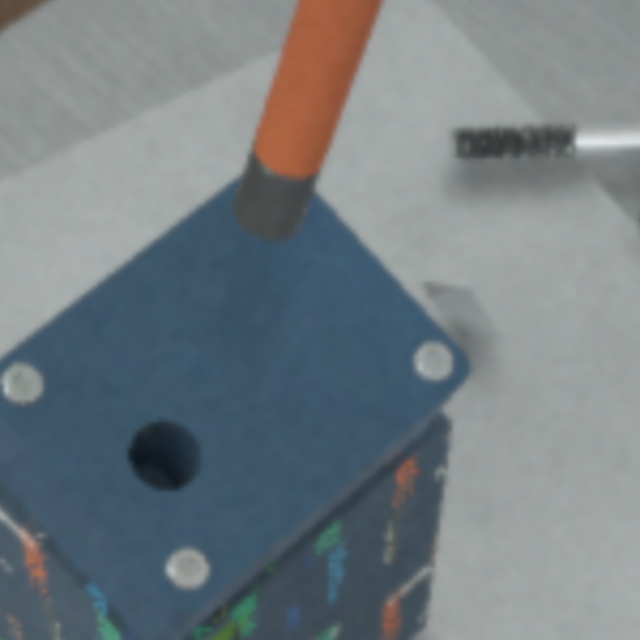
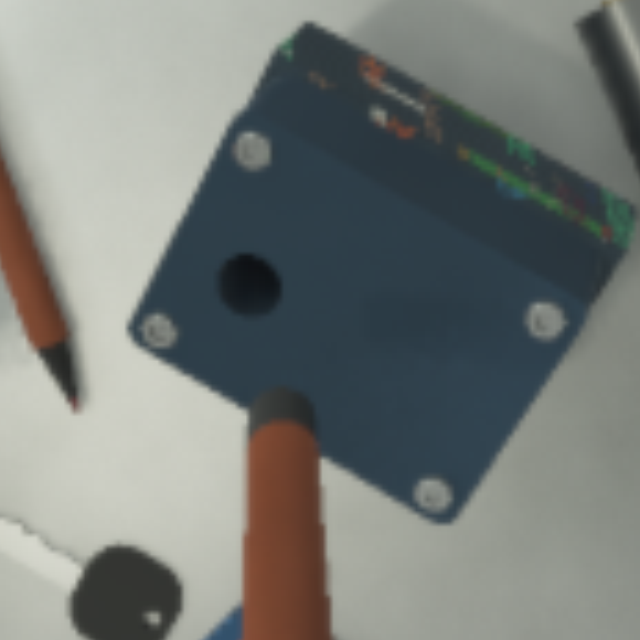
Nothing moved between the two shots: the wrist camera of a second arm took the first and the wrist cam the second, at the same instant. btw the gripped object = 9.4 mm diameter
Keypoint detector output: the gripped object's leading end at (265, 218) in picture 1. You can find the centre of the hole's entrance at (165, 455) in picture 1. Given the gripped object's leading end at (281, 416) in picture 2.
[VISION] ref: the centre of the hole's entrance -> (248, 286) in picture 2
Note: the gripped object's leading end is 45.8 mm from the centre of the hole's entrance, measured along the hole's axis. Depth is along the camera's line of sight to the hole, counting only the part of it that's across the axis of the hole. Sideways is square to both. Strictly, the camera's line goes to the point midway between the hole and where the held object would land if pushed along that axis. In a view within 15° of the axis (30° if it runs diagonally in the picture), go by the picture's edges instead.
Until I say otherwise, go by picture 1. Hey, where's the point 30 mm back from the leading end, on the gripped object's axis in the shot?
(324, 47)
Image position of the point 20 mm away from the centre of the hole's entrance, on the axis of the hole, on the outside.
(188, 409)
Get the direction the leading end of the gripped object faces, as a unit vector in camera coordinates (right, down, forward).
[-0.23, 0.52, 0.82]
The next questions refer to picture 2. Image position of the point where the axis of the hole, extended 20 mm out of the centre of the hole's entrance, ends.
(211, 333)
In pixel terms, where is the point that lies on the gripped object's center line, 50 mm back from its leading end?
(285, 595)
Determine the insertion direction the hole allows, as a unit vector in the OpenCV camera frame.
[0.29, -0.34, 0.89]
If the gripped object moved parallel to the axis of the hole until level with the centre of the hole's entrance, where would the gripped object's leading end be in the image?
(358, 292)
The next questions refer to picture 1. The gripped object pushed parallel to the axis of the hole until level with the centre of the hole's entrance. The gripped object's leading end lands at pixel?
(202, 349)
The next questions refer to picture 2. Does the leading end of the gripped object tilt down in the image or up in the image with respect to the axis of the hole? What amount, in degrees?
down, 4°
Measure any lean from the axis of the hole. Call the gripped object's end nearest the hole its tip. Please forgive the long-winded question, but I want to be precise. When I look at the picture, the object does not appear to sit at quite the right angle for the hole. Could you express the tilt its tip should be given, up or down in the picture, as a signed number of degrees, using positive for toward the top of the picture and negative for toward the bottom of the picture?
+4°
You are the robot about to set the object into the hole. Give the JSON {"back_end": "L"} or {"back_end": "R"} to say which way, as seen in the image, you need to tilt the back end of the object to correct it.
{"back_end": "L"}
